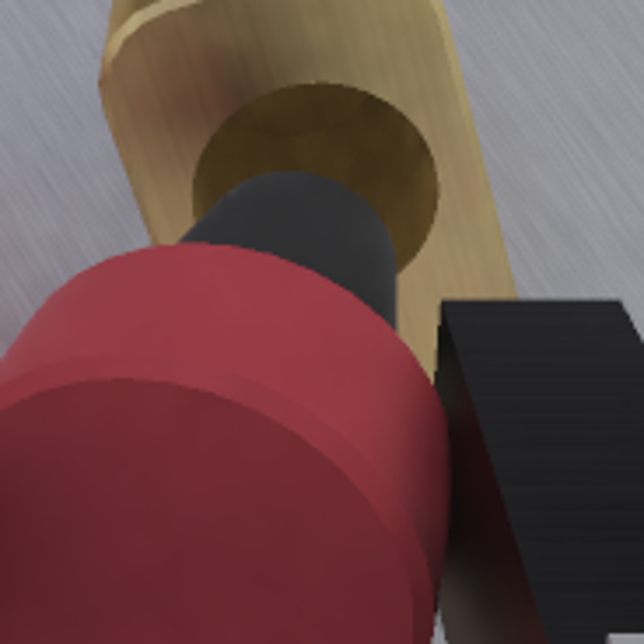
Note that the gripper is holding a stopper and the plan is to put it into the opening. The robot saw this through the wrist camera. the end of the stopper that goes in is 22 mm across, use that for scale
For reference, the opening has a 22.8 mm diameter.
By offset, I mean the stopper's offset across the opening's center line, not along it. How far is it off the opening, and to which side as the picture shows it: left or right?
2 mm to the left
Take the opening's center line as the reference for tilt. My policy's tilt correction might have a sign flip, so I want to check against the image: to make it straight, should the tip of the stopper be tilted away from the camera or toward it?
The tip should be tilted toward the camera.
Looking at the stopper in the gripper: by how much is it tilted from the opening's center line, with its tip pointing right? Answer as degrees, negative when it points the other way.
14
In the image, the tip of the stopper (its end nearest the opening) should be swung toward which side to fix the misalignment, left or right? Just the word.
left
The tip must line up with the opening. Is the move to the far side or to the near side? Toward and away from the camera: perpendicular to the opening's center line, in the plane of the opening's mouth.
Far side
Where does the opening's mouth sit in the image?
(314, 198)
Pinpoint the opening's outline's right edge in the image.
(438, 179)
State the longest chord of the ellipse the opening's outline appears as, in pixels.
248 px
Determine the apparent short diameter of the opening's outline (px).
221 px
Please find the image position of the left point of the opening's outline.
(193, 217)
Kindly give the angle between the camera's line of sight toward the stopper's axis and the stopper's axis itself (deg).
29°
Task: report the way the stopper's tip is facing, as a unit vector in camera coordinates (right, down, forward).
[0.24, -0.39, 0.89]
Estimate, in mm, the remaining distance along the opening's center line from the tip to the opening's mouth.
14 mm
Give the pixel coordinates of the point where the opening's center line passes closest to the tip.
(327, 268)
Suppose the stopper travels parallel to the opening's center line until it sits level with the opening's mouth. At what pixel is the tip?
(287, 192)
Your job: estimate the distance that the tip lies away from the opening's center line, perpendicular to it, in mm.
3 mm
